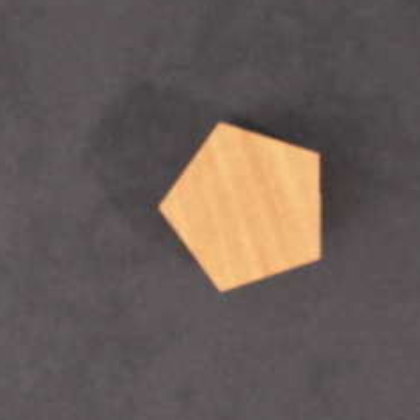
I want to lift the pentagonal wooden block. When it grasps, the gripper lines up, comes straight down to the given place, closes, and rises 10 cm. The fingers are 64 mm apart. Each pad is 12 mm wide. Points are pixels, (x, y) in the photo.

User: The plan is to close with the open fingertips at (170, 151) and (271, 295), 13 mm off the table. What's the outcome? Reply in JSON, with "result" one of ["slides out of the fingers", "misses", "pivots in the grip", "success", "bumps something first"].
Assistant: {"result": "success"}
